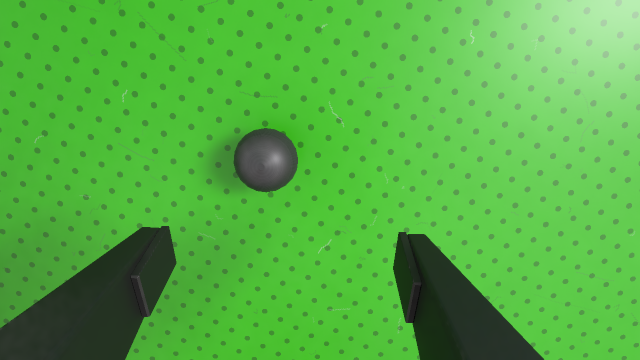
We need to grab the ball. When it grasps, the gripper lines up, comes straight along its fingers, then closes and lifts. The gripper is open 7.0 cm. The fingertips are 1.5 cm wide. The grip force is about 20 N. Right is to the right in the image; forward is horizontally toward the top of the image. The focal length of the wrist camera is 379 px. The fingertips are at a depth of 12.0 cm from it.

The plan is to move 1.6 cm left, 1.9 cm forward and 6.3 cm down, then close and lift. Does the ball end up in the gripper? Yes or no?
Yes

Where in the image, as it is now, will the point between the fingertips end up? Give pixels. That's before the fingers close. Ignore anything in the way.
(261, 154)
